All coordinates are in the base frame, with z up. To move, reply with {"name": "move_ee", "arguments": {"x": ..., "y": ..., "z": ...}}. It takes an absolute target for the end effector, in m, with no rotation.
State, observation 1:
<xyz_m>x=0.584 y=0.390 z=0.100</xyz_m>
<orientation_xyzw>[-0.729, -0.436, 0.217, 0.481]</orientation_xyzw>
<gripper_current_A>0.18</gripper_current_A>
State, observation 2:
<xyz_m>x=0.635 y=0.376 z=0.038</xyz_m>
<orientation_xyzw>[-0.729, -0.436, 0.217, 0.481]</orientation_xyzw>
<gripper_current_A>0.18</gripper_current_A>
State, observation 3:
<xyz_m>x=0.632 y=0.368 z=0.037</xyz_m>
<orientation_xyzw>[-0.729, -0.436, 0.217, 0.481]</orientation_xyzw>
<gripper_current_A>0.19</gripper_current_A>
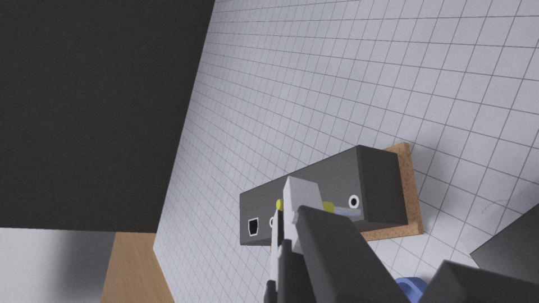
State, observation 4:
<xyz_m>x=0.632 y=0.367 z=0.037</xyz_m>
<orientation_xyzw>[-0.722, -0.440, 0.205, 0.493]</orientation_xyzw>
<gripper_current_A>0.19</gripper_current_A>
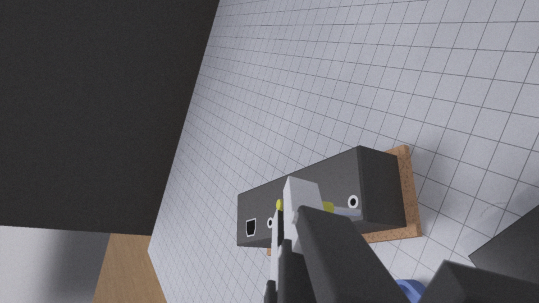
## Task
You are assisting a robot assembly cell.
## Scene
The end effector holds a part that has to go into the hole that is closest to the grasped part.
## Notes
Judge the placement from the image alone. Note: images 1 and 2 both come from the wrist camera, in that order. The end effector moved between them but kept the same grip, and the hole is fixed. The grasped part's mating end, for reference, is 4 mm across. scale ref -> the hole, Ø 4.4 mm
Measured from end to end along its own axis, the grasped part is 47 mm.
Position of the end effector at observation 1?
x=0.584 y=0.390 z=0.100
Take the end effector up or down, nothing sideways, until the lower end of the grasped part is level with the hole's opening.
{"name": "move_ee", "arguments": {"x": 0.632, "y": 0.367, "z": 0.035}}
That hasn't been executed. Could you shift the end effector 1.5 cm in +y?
{"name": "move_ee", "arguments": {"x": 0.632, "y": 0.382, "z": 0.037}}
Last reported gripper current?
0.19 A
